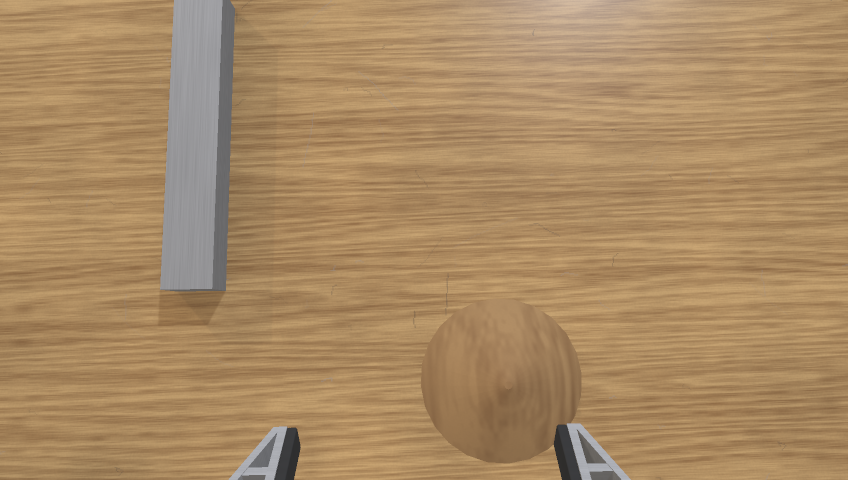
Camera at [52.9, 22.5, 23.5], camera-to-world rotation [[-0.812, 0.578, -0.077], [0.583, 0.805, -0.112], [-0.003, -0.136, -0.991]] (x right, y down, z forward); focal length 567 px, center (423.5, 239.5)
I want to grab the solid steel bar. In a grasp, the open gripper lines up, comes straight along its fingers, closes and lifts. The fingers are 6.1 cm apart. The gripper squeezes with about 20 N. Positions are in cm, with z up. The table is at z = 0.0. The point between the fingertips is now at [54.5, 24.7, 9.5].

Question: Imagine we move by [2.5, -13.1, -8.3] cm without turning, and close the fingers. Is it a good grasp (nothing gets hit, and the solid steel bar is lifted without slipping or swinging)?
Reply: Yes

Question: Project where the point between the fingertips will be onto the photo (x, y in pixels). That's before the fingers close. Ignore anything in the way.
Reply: [188, 159]

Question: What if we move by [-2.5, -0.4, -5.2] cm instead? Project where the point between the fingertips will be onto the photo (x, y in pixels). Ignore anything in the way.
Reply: [482, 347]

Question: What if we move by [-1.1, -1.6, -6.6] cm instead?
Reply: [425, 340]
